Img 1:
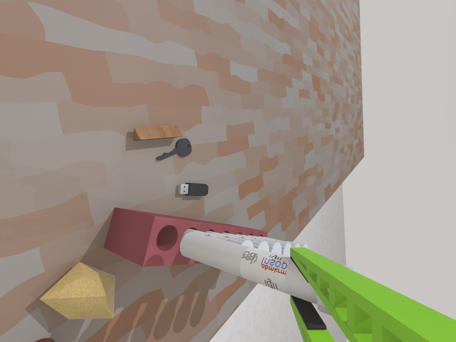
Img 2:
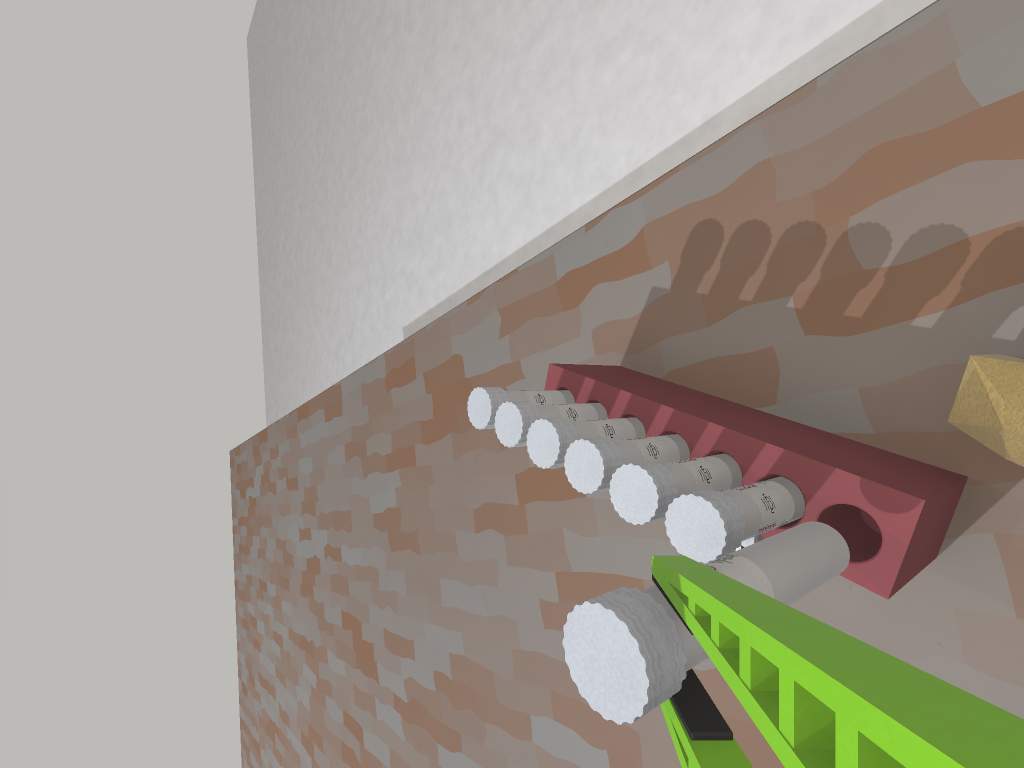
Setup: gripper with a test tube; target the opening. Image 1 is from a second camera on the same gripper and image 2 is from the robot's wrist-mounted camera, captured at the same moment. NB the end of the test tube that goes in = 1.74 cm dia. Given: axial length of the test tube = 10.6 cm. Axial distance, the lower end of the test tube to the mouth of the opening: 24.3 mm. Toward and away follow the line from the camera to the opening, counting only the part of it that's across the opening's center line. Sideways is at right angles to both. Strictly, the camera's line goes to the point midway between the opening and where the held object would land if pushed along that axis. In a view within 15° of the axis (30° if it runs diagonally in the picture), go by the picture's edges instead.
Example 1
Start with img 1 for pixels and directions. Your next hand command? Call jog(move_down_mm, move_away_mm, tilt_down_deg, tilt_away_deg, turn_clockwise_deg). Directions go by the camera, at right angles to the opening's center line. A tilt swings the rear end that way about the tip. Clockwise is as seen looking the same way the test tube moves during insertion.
jog(0.4, 0.2, 0, 0, 0)
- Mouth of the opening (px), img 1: (167, 238)
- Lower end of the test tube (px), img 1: (188, 244)
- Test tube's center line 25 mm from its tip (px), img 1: (213, 251)
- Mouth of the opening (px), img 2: (847, 532)
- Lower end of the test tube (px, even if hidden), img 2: (820, 548)
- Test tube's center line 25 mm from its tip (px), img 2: (786, 565)
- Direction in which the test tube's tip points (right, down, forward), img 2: [0.78, 0.00, 0.62]
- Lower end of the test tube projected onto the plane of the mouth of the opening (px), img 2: (847, 534)
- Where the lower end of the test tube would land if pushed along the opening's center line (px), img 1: (167, 237)
